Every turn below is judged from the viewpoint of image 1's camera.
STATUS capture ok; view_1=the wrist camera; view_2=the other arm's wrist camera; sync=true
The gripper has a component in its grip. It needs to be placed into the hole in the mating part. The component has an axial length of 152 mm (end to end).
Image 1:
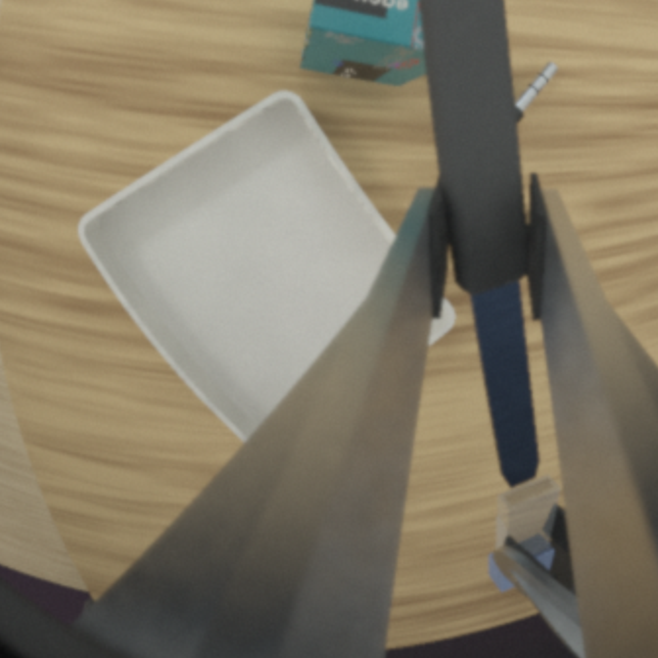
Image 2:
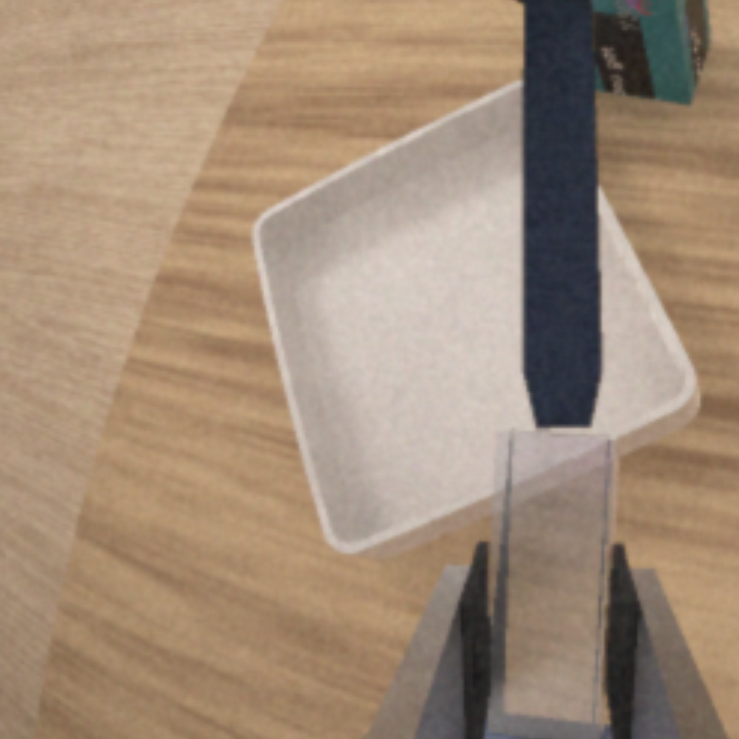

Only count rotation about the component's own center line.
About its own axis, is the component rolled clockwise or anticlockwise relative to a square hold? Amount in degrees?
26° anticlockwise
